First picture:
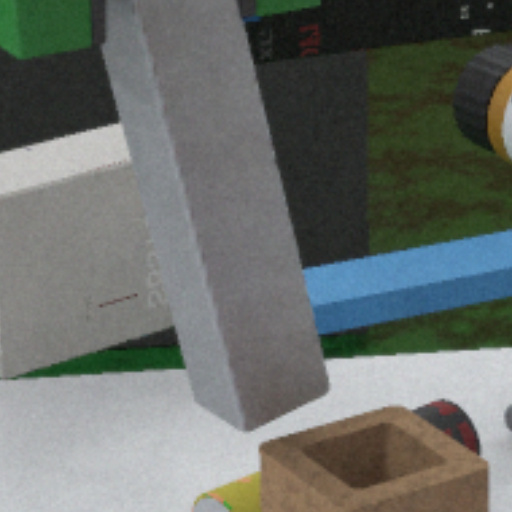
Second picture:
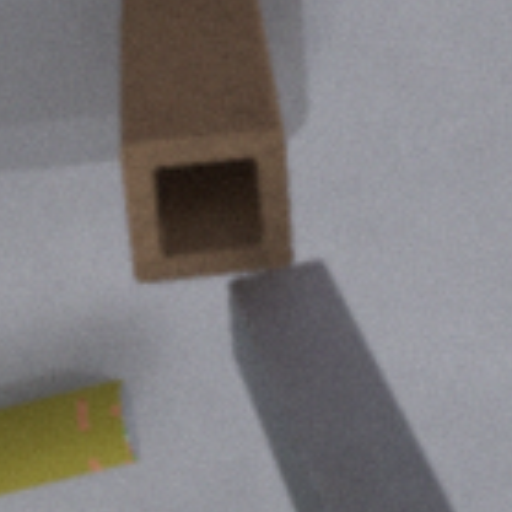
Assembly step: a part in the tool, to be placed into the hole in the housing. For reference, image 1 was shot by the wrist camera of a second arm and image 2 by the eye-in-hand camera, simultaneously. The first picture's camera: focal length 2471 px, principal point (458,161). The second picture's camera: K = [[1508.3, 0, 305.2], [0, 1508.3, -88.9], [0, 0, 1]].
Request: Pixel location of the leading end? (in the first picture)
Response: (263,398)
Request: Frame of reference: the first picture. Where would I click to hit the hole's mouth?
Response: (373,455)
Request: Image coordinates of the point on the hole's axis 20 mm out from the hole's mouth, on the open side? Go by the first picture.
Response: (372,303)
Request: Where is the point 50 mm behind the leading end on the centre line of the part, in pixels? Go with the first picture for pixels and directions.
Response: (168,23)
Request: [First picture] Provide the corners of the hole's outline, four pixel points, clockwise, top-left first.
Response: (296,448), (390,421), (451,462), (355,491)
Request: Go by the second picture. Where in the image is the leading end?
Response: (277,306)
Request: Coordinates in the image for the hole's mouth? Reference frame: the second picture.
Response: (208,207)
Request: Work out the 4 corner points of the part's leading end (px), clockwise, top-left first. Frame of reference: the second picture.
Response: (230,280), (319,259), (323,331), (236,353)
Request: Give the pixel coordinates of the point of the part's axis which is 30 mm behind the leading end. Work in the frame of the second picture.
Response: (353,472)
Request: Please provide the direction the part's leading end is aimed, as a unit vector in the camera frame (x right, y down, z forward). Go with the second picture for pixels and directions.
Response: [-0.30, -0.39, 0.87]
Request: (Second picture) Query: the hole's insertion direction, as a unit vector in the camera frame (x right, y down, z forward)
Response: [-0.11, -0.36, 0.93]
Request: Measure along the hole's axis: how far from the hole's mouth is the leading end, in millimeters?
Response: 4.4 mm
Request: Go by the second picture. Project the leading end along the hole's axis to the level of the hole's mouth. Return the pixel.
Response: (274,286)
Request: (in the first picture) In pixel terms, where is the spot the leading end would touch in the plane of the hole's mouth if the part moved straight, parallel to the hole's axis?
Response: (264,430)
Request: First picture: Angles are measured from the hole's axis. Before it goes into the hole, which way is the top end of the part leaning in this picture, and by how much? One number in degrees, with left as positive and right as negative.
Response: 11°
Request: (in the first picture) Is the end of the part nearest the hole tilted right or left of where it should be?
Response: right
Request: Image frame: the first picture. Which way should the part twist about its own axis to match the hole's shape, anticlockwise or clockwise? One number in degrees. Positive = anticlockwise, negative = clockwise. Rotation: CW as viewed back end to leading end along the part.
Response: 0
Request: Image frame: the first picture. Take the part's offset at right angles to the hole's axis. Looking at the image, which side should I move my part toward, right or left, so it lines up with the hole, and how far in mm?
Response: Right, 13.3 mm
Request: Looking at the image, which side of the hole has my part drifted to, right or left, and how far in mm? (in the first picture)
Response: Left, 13.3 mm
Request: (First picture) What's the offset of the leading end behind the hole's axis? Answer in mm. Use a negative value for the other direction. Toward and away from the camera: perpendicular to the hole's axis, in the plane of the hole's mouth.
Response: +7.3
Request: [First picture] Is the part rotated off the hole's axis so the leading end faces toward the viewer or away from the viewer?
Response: away
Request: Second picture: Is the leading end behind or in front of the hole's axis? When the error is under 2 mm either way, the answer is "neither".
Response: behind
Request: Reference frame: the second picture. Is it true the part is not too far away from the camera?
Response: No
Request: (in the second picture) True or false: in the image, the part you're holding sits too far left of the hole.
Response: False
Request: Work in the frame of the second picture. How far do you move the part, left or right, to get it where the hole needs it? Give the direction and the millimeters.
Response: 7.2 mm left
